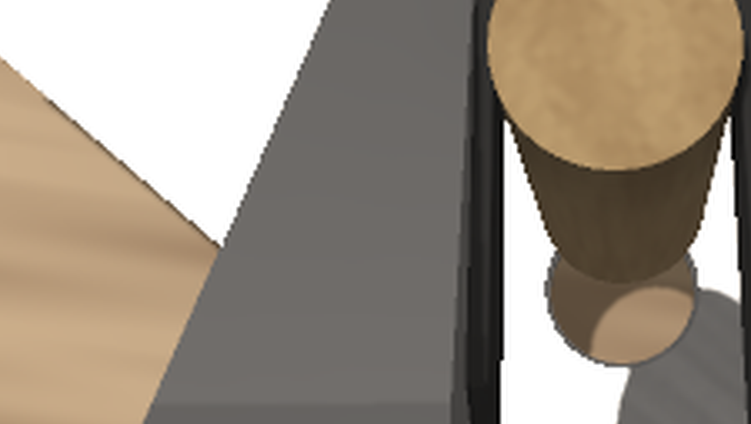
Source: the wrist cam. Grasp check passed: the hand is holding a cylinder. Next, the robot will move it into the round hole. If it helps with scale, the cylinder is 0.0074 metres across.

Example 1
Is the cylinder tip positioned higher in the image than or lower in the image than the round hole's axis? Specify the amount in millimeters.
lower, 0.2 mm

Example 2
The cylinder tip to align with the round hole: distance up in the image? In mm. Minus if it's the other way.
+0.2
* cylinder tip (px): (622, 198)
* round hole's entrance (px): (622, 289)
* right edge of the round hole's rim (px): (694, 289)
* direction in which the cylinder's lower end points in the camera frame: [0.01, 0.26, 0.97]
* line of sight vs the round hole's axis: 8°
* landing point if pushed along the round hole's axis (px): (623, 292)
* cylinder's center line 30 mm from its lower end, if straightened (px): (619, 43)
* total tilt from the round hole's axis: 3°
